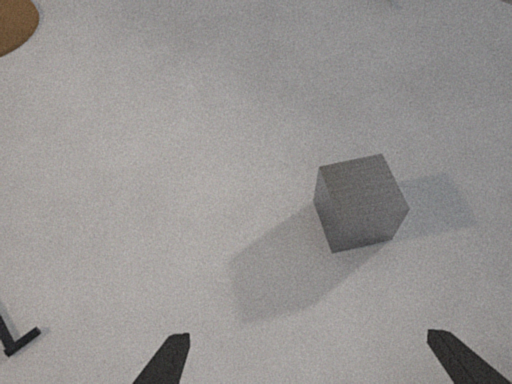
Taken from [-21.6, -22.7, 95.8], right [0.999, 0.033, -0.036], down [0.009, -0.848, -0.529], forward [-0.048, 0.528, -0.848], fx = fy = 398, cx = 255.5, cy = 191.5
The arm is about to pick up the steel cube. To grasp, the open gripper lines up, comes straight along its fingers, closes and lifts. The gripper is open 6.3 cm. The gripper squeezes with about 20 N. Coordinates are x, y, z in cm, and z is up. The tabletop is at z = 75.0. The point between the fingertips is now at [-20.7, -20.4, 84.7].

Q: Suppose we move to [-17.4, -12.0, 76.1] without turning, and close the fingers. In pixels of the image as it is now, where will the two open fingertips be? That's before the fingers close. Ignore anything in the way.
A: [294, 217] and [408, 214]

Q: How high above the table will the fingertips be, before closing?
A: 1.1 cm

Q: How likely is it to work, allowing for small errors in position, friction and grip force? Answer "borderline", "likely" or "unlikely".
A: likely

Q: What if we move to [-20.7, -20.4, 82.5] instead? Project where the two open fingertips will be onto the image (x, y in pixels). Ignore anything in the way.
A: [202, 353] and [403, 350]

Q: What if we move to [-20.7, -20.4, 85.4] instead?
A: [185, 332] and [435, 329]
